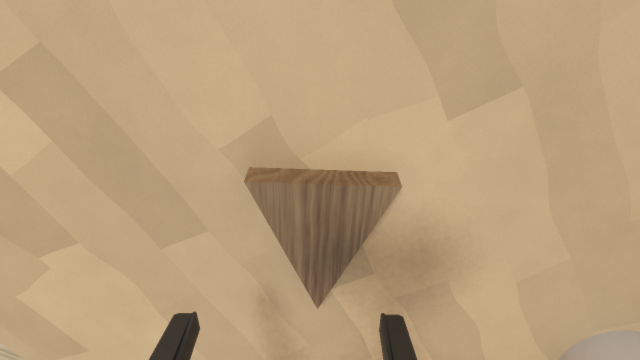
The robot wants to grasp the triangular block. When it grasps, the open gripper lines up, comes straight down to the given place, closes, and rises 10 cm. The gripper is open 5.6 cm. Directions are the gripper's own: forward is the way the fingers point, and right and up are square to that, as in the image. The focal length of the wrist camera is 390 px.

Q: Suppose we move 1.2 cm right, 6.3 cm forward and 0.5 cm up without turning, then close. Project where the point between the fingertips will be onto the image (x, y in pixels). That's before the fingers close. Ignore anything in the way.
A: (325, 196)

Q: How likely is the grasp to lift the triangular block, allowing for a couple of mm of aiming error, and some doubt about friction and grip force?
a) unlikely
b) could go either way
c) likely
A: a
